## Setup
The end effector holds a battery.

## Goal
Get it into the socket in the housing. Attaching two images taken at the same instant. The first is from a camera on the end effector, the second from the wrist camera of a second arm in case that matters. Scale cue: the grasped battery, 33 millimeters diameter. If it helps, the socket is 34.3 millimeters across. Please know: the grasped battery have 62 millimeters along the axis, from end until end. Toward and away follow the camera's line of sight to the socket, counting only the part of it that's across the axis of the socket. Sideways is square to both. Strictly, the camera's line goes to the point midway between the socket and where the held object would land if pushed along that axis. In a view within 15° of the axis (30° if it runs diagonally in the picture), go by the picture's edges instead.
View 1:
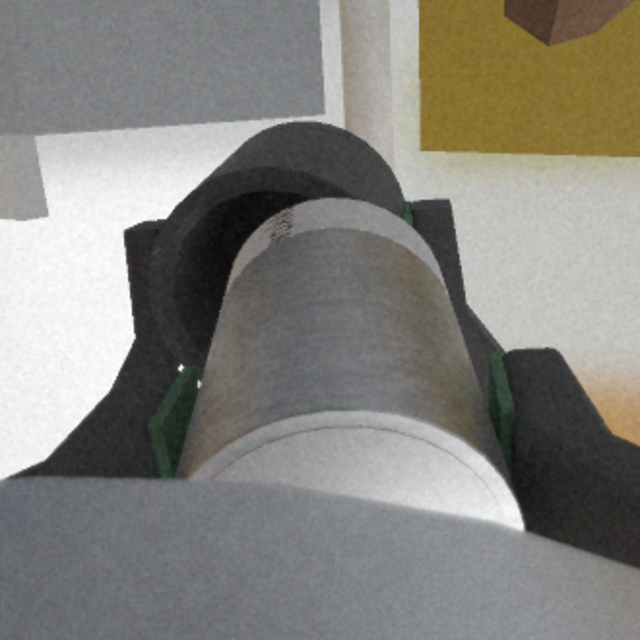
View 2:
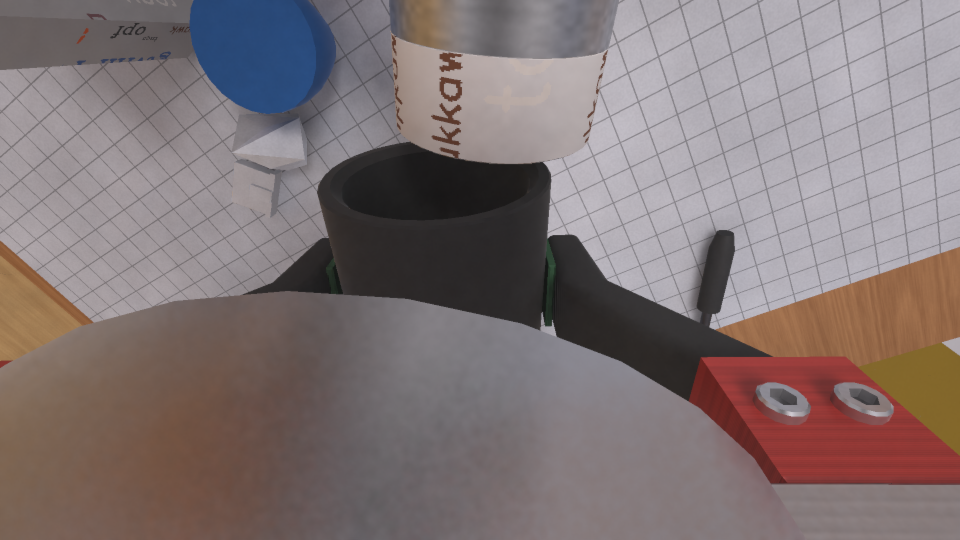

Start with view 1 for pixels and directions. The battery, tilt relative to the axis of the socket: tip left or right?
left

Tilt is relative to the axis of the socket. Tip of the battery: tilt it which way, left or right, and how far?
6° to the right

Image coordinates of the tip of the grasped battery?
[338, 305]

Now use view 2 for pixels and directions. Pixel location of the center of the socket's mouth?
[435, 172]

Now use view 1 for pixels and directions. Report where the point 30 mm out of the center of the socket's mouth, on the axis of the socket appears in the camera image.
[245, 377]

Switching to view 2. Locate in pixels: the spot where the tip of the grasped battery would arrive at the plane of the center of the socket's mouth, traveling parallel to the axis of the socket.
[493, 169]

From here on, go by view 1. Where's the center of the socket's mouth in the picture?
[278, 299]

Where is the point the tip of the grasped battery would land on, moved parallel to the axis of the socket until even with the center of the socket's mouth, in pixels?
[341, 288]

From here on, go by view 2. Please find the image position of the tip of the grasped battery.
[493, 126]

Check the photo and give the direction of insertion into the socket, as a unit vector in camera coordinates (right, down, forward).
[0.03, 0.83, 0.56]

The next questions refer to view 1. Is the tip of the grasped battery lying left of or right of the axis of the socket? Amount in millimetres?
9.0 mm right

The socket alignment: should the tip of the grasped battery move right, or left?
left

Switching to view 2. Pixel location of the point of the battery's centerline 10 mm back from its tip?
[497, 63]

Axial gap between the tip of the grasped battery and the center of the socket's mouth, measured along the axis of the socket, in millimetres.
7.8 mm

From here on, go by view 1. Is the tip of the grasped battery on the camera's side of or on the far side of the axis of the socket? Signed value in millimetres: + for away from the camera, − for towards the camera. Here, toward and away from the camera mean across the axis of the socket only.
-5.5

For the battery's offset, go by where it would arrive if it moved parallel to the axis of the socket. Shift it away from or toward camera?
Away

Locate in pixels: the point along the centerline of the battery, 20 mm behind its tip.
[340, 363]
